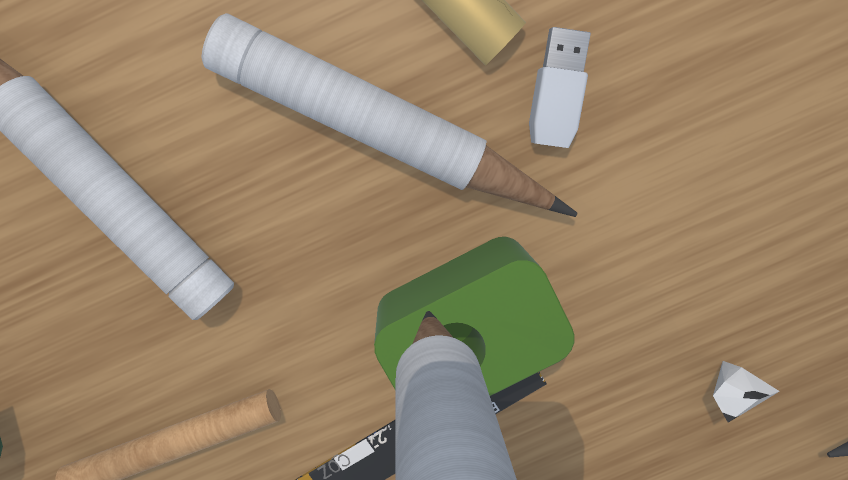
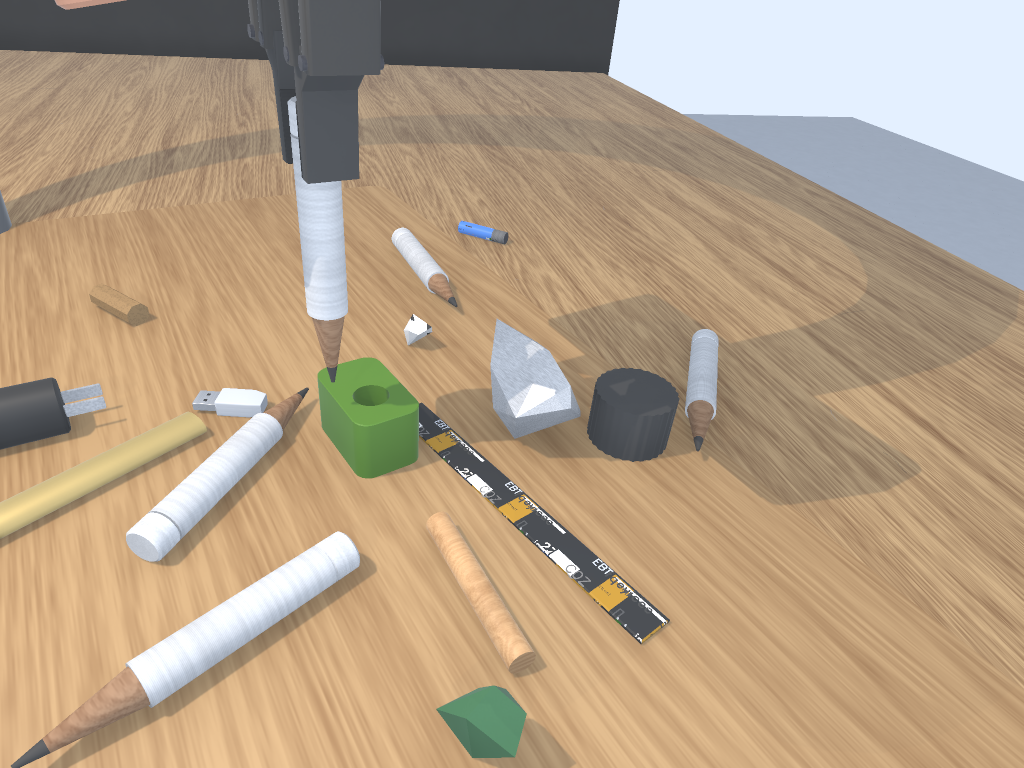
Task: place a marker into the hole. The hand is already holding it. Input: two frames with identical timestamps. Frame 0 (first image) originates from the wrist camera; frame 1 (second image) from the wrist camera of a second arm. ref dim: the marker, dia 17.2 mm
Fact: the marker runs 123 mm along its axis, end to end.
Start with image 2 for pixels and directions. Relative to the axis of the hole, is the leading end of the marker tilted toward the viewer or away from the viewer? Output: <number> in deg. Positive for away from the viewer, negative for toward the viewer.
0

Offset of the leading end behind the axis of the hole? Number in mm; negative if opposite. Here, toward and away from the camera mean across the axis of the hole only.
-7.4

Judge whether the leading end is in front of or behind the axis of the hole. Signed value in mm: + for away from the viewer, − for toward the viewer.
-7.4

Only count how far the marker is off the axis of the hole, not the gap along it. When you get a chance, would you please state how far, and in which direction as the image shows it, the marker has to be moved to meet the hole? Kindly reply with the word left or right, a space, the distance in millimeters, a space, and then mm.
right 17.2 mm

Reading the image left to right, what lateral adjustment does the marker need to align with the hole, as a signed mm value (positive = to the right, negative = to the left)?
+17.2 mm
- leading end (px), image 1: (428, 314)
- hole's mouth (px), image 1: (455, 351)
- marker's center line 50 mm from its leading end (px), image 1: (443, 406)
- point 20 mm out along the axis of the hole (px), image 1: (463, 381)
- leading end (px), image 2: (333, 381)
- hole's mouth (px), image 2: (371, 395)
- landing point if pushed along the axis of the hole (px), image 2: (334, 406)
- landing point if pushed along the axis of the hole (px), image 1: (425, 297)

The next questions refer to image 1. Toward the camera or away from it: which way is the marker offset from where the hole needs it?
Toward

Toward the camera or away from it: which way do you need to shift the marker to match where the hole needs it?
Away
